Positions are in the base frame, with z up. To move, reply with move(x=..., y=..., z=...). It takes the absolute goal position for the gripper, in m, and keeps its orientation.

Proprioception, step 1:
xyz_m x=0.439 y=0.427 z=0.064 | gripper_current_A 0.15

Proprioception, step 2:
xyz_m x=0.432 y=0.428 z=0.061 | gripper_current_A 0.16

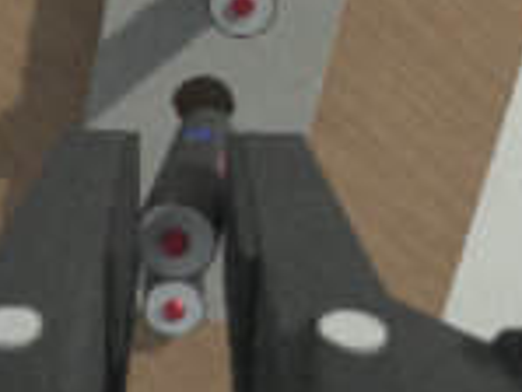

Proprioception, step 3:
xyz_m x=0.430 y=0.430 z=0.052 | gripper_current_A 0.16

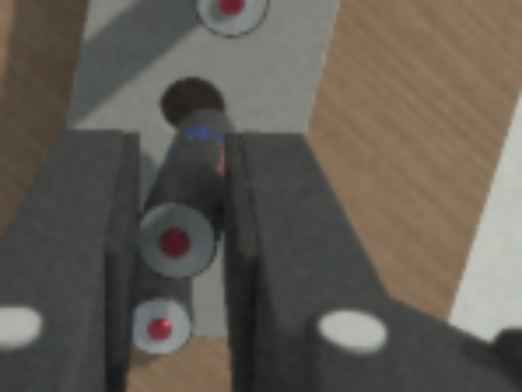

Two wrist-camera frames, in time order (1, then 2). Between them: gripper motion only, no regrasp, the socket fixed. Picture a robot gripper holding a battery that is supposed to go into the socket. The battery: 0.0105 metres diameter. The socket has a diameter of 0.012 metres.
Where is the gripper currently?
x=0.430 y=0.430 z=0.052
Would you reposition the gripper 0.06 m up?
move(x=0.430, y=0.430, z=0.112)
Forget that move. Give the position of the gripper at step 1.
x=0.439 y=0.427 z=0.064
